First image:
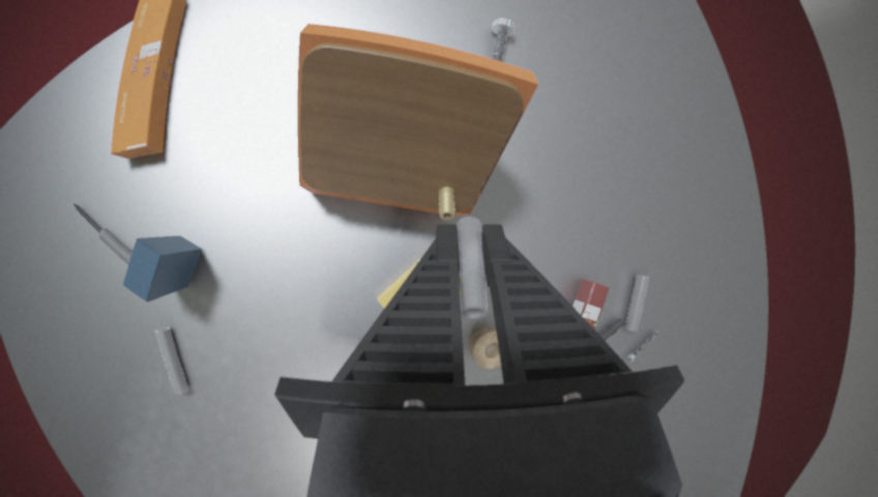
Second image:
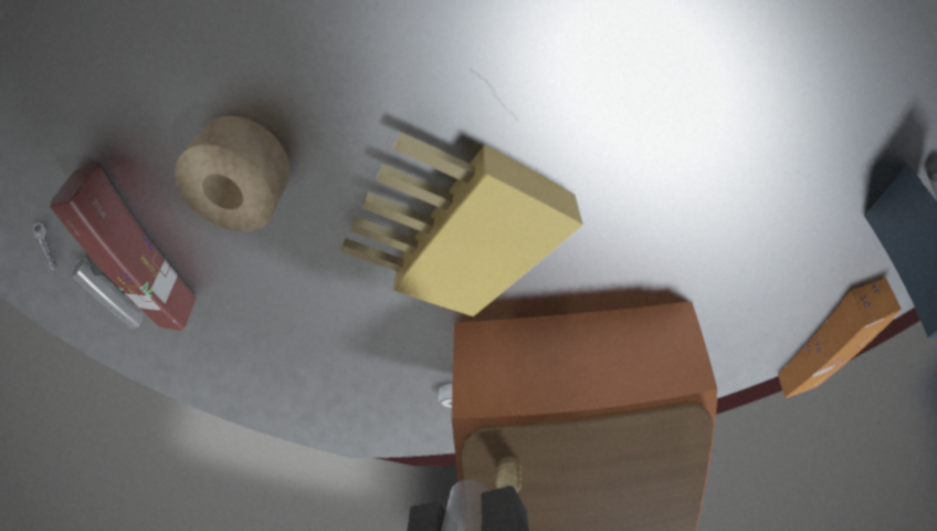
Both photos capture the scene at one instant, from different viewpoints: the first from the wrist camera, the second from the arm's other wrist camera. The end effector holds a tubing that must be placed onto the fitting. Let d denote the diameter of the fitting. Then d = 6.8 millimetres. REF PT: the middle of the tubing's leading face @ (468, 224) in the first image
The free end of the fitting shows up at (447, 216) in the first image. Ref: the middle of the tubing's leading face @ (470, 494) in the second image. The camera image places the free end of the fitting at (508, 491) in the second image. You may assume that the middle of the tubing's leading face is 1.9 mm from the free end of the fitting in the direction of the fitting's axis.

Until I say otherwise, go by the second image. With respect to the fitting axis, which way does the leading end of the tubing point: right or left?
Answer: left
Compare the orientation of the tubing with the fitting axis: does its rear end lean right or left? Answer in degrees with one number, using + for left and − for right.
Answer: -2
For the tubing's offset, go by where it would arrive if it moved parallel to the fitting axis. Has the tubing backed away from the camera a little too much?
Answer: Yes
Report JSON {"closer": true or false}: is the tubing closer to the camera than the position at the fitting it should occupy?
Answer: {"closer": false}
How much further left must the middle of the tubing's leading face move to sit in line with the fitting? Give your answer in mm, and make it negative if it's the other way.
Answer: -9.2
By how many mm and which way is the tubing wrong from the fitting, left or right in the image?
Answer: 9.2 mm left
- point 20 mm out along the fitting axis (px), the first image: (447, 258)
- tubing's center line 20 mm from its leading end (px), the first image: (470, 264)
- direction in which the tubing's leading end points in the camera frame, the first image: [0.01, -0.79, 0.61]
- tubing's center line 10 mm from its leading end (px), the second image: (466, 518)
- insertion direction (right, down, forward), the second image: [0.12, 0.00, 0.99]
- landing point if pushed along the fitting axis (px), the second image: (471, 490)
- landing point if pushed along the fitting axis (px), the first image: (468, 220)
